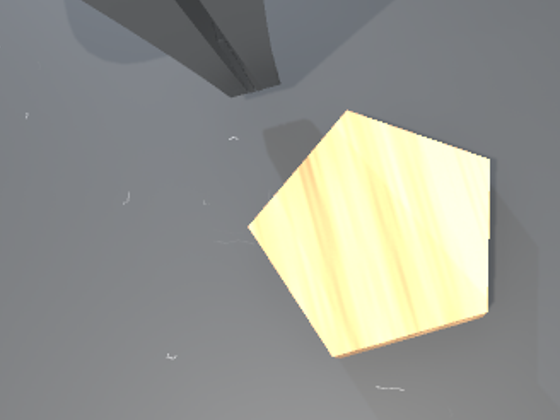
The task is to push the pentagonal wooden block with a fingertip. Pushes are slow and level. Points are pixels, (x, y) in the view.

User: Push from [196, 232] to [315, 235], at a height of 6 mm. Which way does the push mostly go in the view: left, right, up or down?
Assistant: right

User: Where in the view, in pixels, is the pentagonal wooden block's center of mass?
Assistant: [383, 236]

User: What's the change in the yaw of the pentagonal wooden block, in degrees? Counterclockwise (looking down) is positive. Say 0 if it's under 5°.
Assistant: 0
